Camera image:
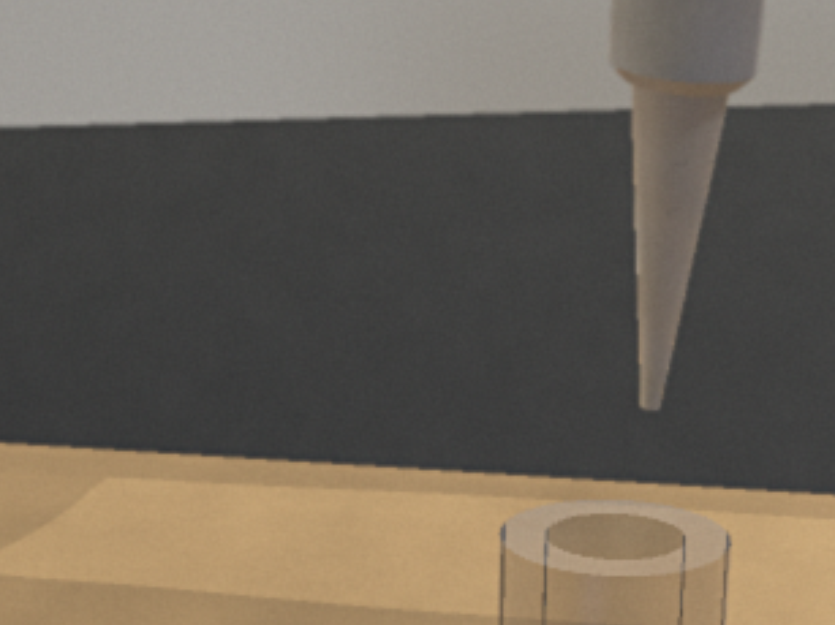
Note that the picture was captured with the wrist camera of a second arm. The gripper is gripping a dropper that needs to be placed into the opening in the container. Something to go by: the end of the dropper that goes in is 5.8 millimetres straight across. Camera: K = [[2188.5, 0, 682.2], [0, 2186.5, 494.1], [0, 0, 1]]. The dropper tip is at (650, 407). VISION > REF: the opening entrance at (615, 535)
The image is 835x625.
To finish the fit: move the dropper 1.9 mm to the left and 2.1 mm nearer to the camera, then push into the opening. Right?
No. That move goes the wrong way. Swing the dropper's top 3° to the left and 5° further from the camera, pivoting on its tip. Move the dropper 1.9 mm to the left and 2.1 mm further from the camera. Then guide it straight in.
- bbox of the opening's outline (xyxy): [545, 513, 685, 559]
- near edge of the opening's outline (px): (614, 559)
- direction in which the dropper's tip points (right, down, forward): [-0.09, 0.92, 0.39]
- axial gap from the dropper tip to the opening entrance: 9.3 mm
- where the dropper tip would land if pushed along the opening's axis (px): (644, 548)
